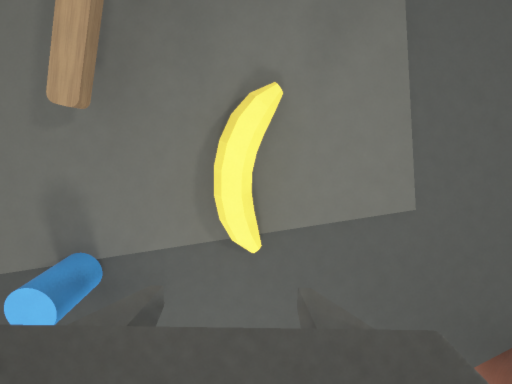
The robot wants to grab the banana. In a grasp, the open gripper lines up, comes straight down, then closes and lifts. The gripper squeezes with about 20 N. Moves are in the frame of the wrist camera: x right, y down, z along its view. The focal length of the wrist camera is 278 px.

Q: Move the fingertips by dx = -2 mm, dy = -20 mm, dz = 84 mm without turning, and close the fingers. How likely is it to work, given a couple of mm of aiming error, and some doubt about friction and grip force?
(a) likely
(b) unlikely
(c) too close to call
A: b

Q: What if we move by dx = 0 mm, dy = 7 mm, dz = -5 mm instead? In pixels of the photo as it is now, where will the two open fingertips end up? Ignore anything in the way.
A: [160, 314] and [298, 316]

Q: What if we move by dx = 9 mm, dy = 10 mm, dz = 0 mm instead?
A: [180, 313] and [313, 315]
